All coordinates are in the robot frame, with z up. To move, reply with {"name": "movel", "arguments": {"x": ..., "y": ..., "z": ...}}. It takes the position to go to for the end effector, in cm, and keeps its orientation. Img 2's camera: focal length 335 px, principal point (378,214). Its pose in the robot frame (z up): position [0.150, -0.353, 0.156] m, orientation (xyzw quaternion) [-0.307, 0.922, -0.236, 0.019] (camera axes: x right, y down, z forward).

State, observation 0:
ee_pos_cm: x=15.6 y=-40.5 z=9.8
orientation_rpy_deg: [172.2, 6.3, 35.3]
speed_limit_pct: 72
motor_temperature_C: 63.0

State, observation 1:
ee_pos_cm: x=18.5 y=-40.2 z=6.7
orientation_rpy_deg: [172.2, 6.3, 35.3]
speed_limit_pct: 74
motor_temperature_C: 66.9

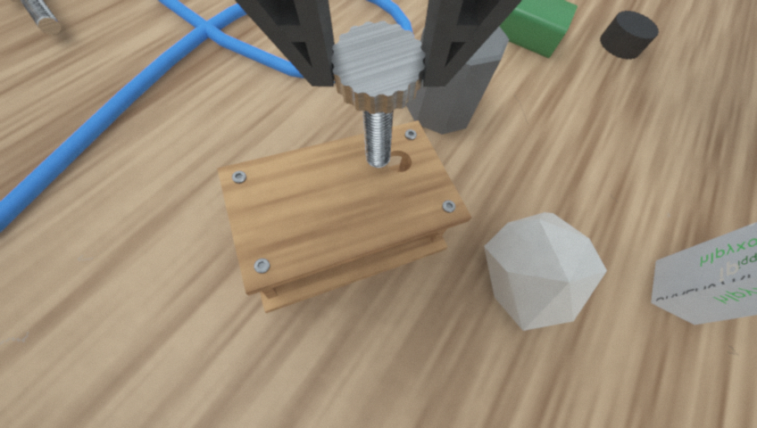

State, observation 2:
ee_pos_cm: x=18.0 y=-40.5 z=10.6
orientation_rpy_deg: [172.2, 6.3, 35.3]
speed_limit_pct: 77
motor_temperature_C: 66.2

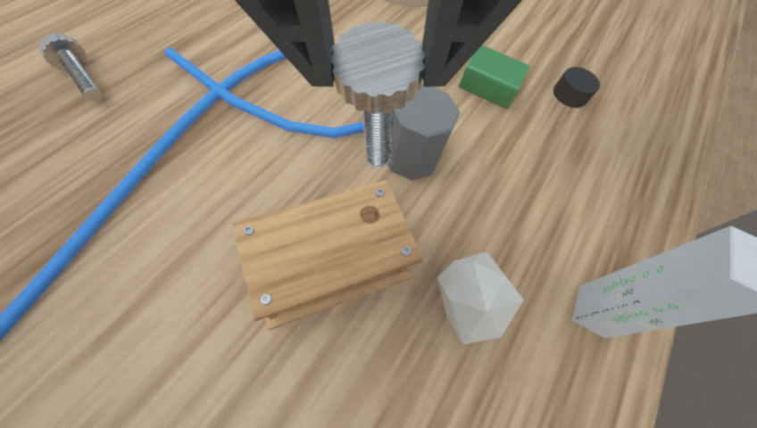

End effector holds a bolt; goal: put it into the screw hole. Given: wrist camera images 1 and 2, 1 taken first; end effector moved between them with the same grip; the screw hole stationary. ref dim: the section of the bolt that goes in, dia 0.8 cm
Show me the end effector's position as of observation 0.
x=15.6 y=-40.5 z=9.8
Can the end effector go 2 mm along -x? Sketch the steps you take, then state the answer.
Now at x=18.0 y=-40.5 z=10.6
Move by x=-0.2 y=0.0 z=0.0
x: 18.0 - 0.2 = 17.8
y: -40.5 + 0.0 = -40.5
z: 10.6 + 0.0 = 10.6
Answer: {"name": "movel", "arguments": {"x": 17.8, "y": -40.5, "z": 10.6}}
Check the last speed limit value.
77%
